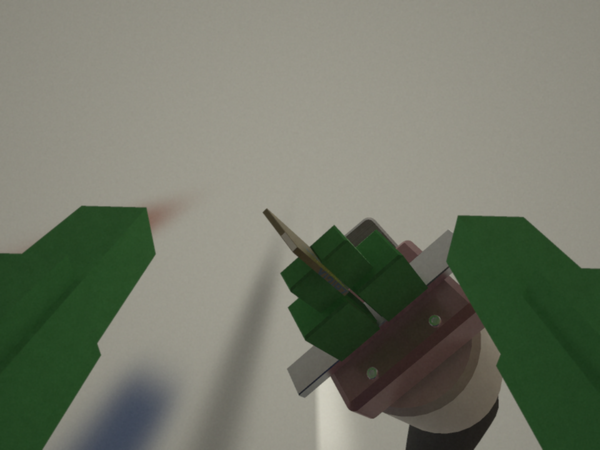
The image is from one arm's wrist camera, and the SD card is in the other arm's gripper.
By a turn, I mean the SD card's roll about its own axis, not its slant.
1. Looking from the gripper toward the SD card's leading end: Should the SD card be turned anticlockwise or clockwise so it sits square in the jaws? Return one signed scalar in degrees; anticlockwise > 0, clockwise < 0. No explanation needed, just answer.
+3
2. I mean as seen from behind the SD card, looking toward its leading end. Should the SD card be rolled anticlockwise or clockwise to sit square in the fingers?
Anticlockwise
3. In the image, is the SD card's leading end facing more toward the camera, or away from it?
Toward
